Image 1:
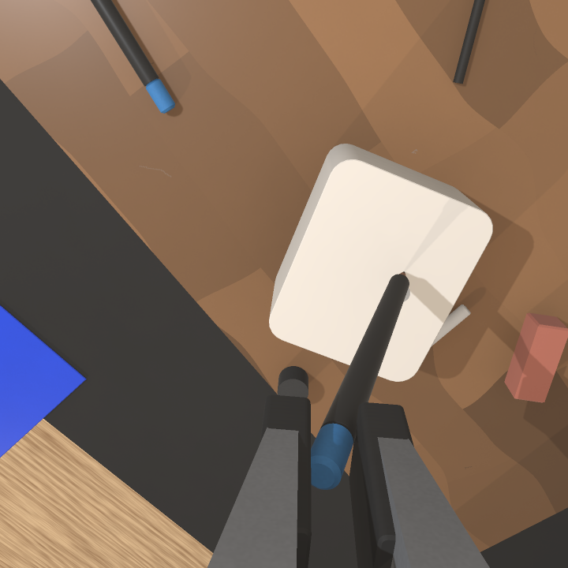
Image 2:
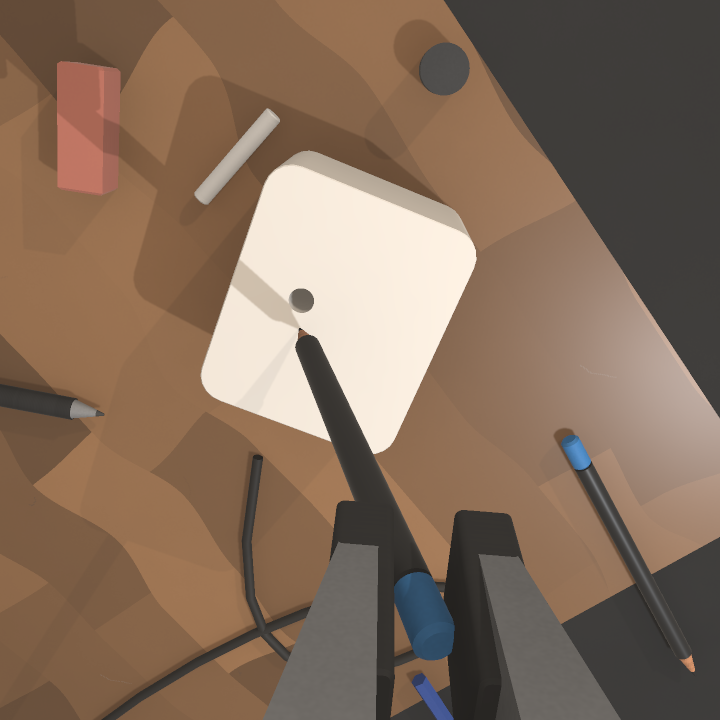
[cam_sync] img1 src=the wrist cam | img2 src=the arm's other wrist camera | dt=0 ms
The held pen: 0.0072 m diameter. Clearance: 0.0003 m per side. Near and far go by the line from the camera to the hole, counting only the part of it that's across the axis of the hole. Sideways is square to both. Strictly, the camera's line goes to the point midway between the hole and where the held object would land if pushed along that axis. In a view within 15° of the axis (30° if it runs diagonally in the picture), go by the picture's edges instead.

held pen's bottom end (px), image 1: (403, 272)
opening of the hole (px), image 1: (400, 293)
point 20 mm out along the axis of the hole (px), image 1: (408, 314)
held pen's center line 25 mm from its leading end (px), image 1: (395, 292)
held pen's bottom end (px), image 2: (299, 328)
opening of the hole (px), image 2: (301, 300)
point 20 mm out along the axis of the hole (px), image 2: (293, 321)
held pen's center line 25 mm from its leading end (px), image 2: (313, 361)
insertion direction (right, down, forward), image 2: [0.04, -0.36, 0.93]
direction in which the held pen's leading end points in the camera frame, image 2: [-0.23, -0.39, 0.89]
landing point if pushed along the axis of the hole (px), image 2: (300, 328)
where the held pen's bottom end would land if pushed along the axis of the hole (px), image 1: (403, 272)
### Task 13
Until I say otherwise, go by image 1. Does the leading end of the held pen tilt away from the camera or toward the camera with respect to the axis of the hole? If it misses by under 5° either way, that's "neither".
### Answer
away
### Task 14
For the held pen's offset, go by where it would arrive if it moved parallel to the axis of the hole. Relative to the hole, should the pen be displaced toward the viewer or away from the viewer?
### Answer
Away from the viewer
